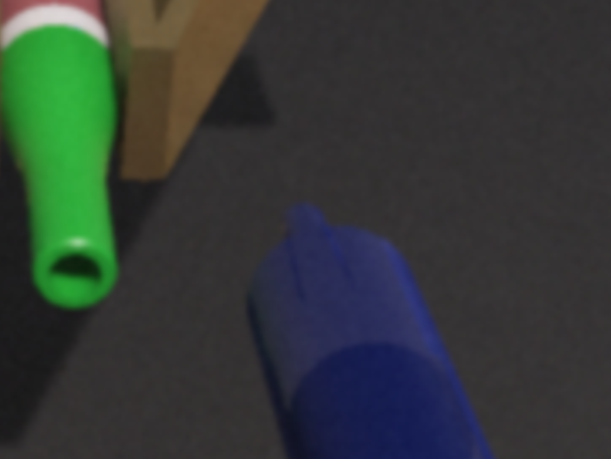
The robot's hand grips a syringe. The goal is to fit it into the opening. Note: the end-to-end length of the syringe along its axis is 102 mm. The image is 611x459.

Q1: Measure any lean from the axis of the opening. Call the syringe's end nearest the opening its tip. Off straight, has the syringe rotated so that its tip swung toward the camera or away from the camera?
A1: Away from the camera
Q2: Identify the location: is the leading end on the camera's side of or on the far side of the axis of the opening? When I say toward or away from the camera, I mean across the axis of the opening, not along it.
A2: Camera's side
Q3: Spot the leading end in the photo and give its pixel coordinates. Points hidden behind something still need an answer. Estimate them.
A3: x=302, y=222
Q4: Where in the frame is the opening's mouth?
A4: x=75, y=275
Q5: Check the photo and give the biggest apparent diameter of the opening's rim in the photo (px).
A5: 55
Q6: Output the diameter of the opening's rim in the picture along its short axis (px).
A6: 45
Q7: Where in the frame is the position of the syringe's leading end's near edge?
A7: x=299, y=203
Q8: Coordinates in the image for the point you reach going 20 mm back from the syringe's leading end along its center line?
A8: x=334, y=312
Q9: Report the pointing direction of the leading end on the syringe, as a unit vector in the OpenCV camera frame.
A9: [0.03, -0.32, 0.95]
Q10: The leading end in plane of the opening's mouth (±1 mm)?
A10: Yes
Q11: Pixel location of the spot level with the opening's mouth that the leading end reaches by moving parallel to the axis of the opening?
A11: x=301, y=220
